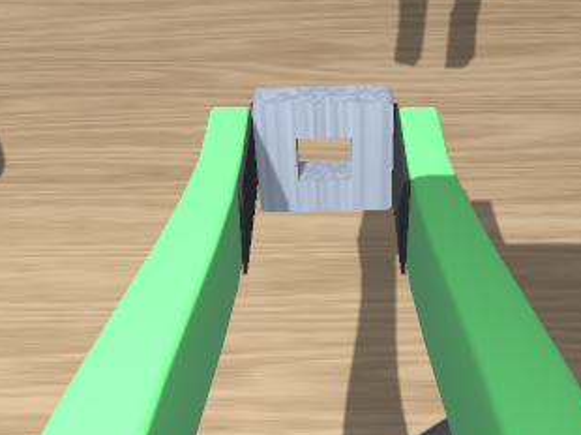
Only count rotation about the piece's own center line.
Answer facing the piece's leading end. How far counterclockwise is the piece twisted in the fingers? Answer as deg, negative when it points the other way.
-1
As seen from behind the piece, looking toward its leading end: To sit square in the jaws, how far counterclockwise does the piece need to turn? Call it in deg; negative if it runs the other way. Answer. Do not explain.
-1
